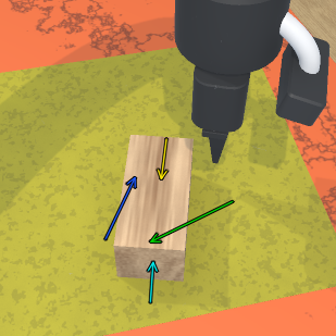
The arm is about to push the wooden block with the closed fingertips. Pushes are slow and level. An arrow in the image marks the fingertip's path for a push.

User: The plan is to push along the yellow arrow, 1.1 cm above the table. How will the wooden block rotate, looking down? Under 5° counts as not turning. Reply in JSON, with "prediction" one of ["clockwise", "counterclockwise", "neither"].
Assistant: {"prediction": "neither"}
